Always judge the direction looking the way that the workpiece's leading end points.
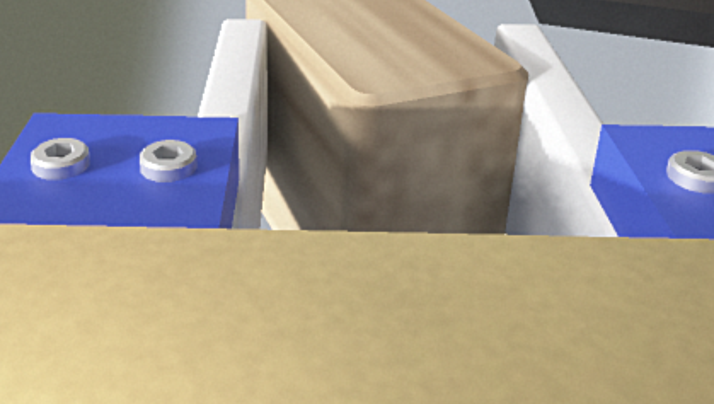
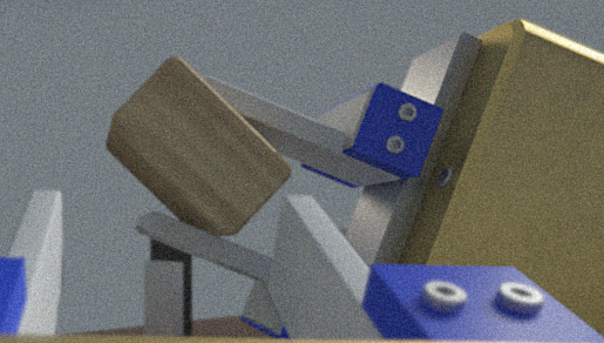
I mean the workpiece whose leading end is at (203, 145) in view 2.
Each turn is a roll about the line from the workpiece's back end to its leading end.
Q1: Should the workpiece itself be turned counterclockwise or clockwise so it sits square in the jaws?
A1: Clockwise
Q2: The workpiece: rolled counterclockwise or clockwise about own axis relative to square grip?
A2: Counterclockwise
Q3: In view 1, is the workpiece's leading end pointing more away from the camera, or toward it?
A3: Away
